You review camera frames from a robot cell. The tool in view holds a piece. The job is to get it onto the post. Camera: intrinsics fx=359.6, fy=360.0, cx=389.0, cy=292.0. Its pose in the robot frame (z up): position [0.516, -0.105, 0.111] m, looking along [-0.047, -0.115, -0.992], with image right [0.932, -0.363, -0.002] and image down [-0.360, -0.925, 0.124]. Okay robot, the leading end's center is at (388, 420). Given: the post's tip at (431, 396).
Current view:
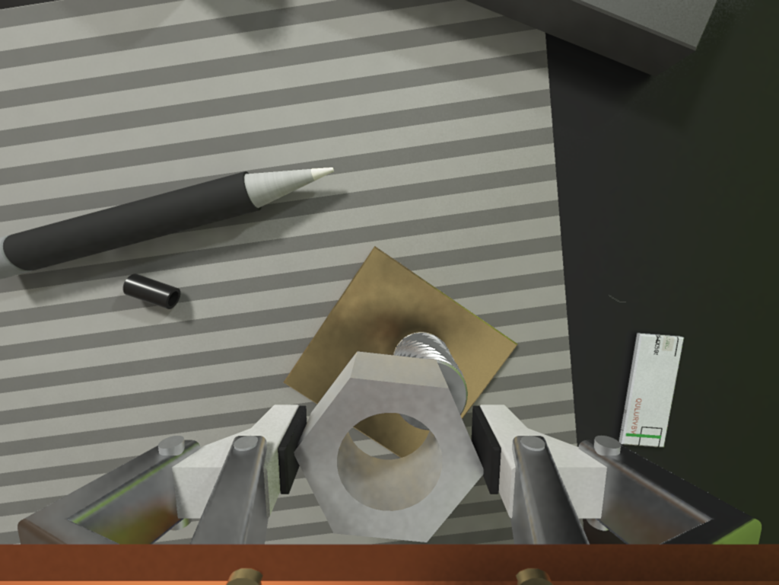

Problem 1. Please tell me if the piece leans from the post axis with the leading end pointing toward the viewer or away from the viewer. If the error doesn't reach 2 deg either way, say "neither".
neither

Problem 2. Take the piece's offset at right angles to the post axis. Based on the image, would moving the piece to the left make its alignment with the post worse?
Yes

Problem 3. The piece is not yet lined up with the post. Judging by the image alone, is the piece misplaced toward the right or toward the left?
Toward the left

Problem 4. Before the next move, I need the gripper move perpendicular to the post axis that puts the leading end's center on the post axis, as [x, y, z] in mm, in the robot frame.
[13.4, -1.5, 0.0]

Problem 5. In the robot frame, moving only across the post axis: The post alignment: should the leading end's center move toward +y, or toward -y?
-y

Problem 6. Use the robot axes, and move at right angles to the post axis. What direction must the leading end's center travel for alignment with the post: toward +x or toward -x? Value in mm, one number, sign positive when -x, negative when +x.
-13.4

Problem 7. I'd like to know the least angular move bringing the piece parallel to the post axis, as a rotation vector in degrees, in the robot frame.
[-1, -1, 0]

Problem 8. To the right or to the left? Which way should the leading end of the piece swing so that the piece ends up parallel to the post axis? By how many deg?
1 deg right

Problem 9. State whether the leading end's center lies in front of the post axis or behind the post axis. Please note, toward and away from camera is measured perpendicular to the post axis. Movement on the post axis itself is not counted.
Behind

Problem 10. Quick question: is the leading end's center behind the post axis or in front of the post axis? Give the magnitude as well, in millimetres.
1.7 mm behind

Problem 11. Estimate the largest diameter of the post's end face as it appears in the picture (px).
70

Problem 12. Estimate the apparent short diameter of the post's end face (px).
67

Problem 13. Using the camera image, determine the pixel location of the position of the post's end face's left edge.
(396, 400)

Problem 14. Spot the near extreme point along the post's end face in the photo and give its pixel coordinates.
(426, 362)

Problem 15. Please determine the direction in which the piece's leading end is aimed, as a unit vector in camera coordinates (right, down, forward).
[-0.01, -0.13, 0.99]

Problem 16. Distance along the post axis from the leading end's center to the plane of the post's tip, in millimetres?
8.8 mm

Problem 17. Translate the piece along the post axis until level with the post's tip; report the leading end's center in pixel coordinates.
(389, 406)
